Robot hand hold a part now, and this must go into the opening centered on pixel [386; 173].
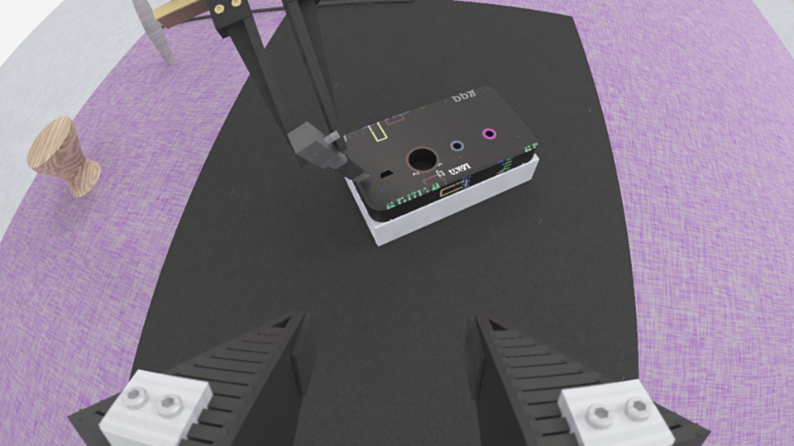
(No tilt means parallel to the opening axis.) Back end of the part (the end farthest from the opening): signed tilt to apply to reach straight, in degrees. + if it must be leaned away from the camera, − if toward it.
21.5°
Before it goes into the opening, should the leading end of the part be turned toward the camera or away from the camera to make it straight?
toward
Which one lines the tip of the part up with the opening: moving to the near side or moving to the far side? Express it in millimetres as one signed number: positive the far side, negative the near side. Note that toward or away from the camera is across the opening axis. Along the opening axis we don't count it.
+2.3
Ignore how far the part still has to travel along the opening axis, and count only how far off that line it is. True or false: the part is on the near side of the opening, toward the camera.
True
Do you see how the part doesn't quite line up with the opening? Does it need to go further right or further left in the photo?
It needs to go further right.
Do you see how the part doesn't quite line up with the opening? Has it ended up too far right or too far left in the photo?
It's ended up too far left.
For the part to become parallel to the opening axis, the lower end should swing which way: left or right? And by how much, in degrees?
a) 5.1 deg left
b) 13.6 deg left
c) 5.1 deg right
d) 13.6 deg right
b
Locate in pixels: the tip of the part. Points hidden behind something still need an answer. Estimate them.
(362, 177)
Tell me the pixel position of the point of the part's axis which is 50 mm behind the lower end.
(333, 158)
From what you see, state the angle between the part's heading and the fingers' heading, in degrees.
60.7 deg
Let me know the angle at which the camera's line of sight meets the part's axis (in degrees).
21.0 deg
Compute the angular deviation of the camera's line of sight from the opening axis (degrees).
36.0 deg
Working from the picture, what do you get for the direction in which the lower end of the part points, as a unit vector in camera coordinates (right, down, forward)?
[0.21, 0.09, 0.97]
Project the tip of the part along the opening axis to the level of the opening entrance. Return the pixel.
(362, 180)
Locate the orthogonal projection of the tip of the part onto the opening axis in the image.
(385, 170)
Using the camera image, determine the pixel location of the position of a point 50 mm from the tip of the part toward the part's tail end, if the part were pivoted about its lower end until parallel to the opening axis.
(351, 123)
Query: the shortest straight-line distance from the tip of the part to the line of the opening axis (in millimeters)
15.5 mm
